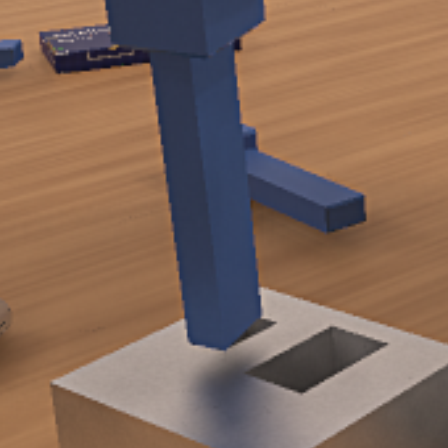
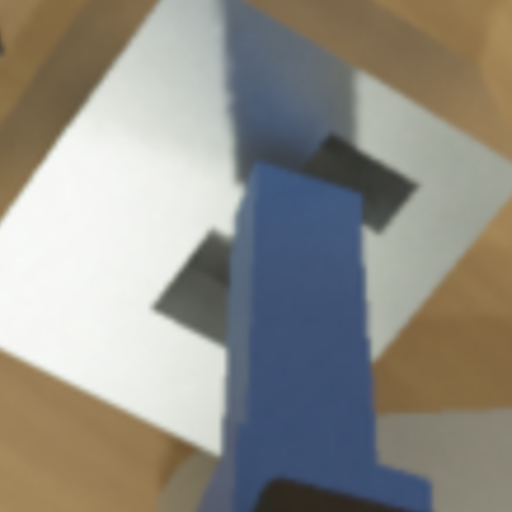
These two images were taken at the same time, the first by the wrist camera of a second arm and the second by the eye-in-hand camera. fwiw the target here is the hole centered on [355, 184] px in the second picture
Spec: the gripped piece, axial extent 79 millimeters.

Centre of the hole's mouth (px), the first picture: x=236, y=330
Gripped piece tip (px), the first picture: x=226, y=331
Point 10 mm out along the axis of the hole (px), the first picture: x=231, y=279
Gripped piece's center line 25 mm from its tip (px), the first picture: x=210, y=203
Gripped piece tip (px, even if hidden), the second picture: x=296, y=201
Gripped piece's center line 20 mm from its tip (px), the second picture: x=297, y=299
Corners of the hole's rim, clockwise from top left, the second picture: x=330, y=131, x=421, y=184, x=380, y=236, x=289, y=184
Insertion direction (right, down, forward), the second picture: [-0.07, -0.43, 0.90]
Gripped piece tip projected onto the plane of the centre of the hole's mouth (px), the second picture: x=293, y=187
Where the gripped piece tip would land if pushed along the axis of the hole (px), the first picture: x=227, y=348

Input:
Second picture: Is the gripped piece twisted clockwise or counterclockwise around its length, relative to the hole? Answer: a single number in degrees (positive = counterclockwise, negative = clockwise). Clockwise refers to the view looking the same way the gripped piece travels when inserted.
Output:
15

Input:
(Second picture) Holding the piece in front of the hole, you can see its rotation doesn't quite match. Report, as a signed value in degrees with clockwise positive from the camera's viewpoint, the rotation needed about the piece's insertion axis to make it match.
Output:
+15 degrees

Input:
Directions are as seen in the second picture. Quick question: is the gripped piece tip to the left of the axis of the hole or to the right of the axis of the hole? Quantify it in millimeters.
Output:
6.9 mm left

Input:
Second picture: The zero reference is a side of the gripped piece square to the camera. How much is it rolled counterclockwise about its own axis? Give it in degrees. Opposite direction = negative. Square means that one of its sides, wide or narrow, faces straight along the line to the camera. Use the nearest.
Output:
-21

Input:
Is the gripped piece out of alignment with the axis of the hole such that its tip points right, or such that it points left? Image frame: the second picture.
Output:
Right

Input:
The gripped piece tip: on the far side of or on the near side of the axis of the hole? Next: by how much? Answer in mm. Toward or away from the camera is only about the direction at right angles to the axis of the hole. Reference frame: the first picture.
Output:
6.9 mm to the near side
